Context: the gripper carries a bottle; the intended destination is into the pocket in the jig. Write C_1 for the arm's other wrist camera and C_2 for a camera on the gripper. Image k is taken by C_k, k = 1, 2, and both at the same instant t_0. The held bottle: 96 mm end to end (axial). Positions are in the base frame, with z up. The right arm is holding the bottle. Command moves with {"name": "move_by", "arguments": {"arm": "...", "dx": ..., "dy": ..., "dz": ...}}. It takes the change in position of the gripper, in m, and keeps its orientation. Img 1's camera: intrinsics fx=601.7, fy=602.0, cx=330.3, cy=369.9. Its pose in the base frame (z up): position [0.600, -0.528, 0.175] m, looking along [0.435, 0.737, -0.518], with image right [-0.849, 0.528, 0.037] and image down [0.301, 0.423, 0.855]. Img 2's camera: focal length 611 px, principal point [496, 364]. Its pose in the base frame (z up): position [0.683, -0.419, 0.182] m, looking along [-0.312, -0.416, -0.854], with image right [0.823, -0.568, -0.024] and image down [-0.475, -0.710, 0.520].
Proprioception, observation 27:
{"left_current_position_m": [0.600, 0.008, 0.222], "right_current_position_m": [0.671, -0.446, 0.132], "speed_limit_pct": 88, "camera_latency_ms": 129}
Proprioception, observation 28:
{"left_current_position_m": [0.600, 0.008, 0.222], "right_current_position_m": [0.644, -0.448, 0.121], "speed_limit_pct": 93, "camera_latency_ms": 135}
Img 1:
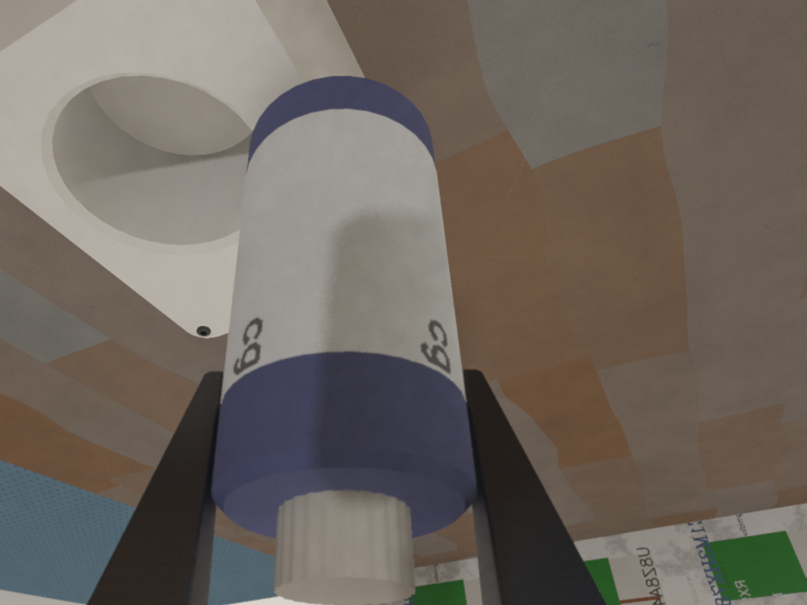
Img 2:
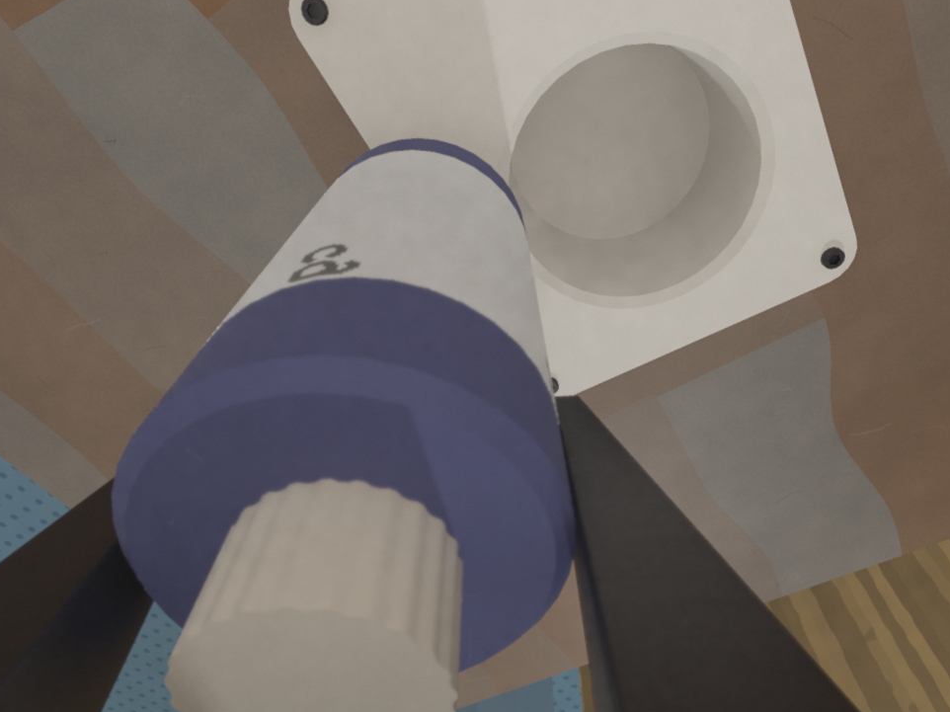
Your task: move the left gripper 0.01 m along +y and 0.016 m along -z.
{"name": "move_by", "arguments": {"arm": "left", "dx": 0.000, "dy": 0.010, "dz": -0.016}}

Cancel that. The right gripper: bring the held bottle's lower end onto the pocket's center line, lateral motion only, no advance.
{"name": "move_by", "arguments": {"arm": "right", "dx": 0.041, "dy": -0.015, "dz": 0.000}}

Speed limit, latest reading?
93%
